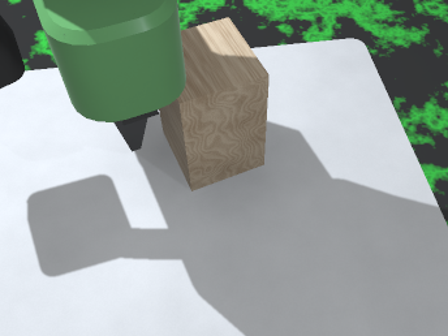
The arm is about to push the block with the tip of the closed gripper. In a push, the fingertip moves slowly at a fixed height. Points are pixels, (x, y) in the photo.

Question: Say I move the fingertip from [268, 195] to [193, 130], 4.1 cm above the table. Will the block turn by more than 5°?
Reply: Yes
